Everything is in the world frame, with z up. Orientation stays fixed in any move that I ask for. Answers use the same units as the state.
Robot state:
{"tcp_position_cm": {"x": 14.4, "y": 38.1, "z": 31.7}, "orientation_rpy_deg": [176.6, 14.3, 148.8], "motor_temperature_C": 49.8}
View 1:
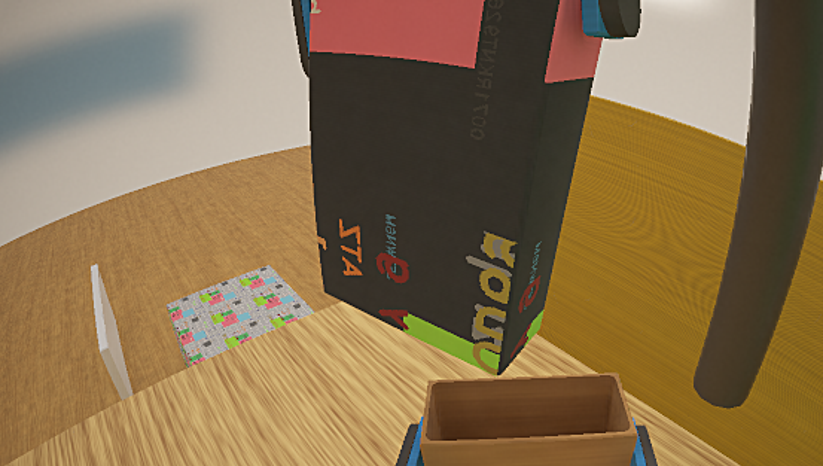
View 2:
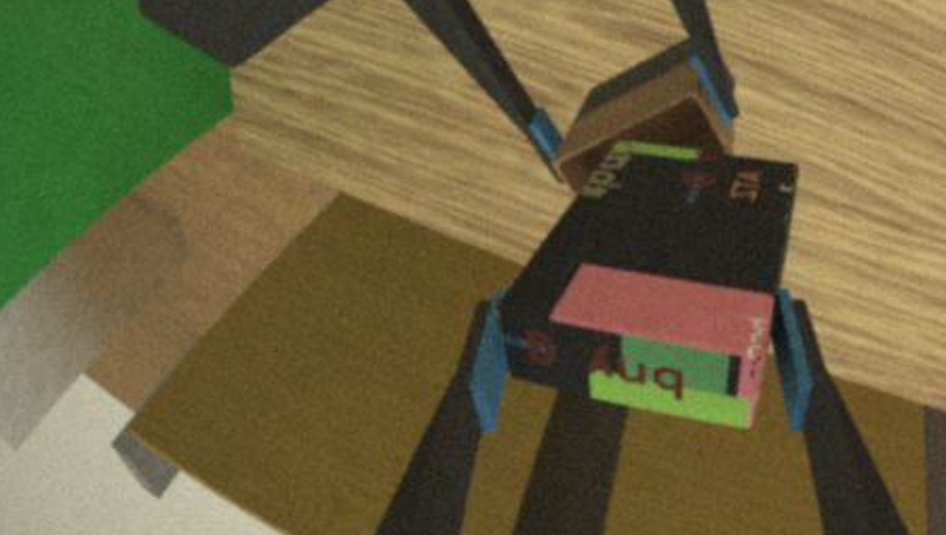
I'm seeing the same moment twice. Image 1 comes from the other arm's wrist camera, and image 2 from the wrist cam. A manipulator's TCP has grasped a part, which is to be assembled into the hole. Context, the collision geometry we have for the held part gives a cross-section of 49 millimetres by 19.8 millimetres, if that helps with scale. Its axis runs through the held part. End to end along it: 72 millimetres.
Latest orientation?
[176.6, 14.3, 148.8]

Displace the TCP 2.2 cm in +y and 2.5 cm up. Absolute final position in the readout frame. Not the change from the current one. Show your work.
Now at {"x": 14.4, "y": 38.1, "z": 31.7}
Move by {"x": 0.0, "y": 2.2, "z": 2.5}
x: 14.4 + 0.0 = 14.4
y: 38.1 + 2.2 = 40.3
z: 31.7 + 2.5 = 34.2
So: {"x": 14.4, "y": 40.3, "z": 34.2}
